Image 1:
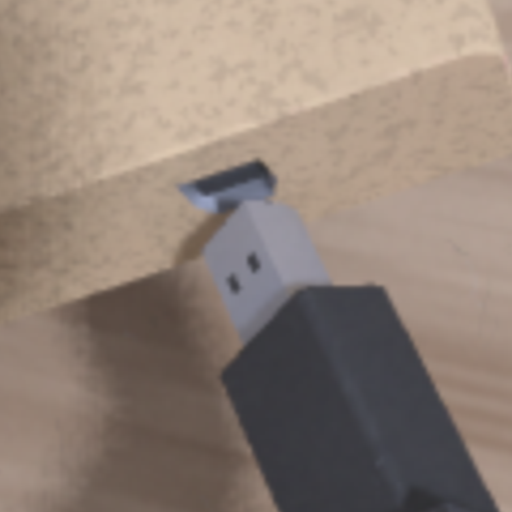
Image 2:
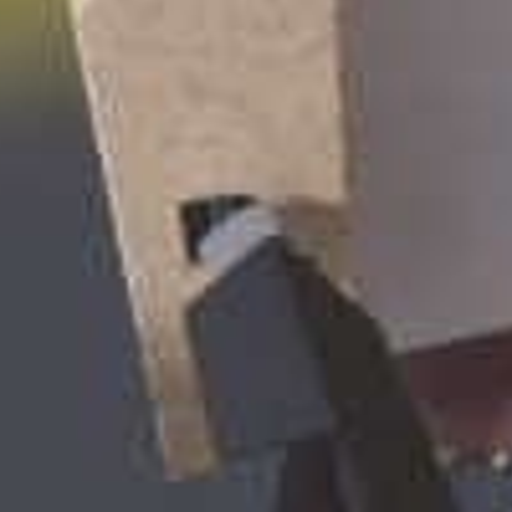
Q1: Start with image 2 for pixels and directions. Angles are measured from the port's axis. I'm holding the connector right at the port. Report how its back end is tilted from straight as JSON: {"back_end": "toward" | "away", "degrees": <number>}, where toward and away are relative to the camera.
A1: {"back_end": "toward", "degrees": 11}
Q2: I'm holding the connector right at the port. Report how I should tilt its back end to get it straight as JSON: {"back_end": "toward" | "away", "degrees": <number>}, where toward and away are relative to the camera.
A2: {"back_end": "away", "degrees": 11}
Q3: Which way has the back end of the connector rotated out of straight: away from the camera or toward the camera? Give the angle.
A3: Toward the camera, 11°
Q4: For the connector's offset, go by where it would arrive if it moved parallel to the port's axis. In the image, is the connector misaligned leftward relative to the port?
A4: No
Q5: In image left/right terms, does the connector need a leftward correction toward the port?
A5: Yes
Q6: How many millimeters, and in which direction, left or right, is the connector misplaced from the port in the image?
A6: 2.6 mm, right
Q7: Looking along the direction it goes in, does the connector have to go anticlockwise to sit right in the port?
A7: No
